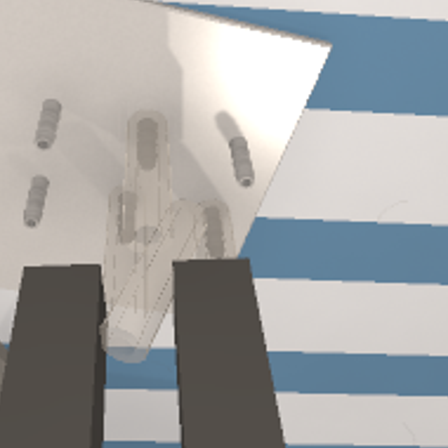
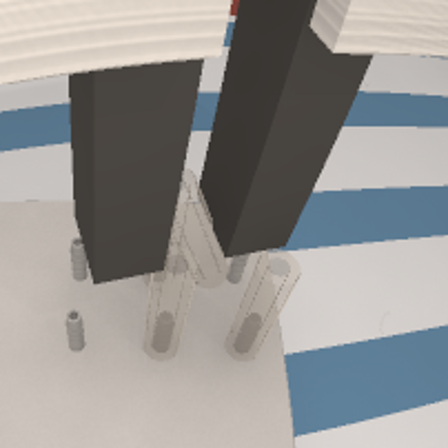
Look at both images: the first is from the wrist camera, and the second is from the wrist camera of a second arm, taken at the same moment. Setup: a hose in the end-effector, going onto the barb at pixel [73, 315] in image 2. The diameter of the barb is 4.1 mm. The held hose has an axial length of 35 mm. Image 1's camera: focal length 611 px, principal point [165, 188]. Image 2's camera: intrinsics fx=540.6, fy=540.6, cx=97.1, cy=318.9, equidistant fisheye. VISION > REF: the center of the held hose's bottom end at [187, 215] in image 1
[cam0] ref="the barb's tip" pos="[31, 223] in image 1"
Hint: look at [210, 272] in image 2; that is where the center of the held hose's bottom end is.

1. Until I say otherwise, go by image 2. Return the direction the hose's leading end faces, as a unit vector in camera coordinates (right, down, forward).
[0.37, 0.37, 0.85]
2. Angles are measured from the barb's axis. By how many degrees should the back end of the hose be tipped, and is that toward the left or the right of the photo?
20°, toward the right.
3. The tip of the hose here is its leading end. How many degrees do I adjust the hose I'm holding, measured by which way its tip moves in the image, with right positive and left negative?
-20°
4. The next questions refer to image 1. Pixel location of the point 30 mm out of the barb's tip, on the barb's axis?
[5, 339]
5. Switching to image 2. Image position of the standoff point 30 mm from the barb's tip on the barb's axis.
[64, 231]
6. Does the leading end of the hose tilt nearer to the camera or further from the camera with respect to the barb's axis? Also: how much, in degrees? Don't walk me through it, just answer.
8° further
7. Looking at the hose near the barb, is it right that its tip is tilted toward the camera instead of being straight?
No
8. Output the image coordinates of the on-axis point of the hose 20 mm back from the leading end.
[191, 227]
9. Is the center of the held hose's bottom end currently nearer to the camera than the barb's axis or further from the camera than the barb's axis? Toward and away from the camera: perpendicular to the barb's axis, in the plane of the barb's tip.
further
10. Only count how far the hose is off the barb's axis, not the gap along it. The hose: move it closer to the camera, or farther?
Closer
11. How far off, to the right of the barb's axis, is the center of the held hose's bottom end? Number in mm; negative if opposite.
29.7
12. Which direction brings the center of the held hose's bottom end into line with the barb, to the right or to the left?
left
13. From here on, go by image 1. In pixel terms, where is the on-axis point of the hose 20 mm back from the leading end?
[152, 283]
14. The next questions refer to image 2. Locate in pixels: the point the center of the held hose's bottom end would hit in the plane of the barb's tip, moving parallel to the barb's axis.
[209, 276]
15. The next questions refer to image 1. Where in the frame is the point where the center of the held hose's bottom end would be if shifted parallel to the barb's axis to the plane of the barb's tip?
[187, 209]
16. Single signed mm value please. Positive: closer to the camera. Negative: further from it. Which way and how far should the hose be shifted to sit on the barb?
-6.8
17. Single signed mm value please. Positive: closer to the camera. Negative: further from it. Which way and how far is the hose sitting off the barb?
6.8
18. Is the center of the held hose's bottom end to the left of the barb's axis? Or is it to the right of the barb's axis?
right
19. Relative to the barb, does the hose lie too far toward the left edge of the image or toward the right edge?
It lies too far toward the right edge.
